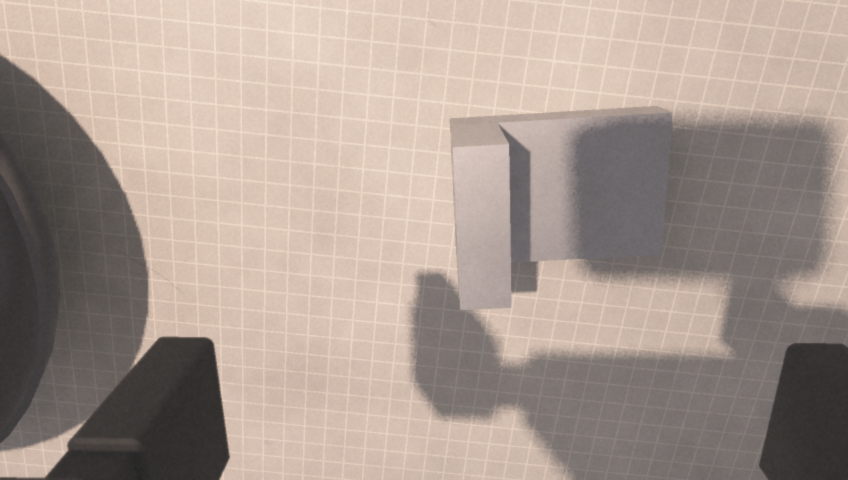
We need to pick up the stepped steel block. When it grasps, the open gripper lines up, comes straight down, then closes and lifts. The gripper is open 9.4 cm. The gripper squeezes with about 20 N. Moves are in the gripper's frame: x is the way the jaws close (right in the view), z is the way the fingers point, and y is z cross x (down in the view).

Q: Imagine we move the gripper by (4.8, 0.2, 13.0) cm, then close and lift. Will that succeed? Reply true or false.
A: false
